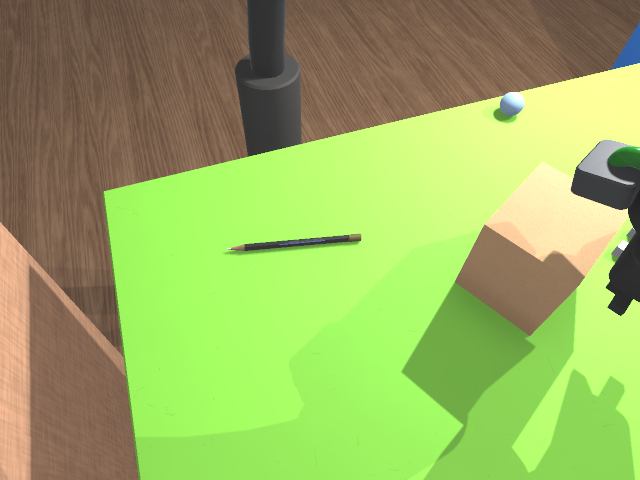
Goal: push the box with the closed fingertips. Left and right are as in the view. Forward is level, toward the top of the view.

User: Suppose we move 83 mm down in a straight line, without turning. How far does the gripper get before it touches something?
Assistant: About 49 mm
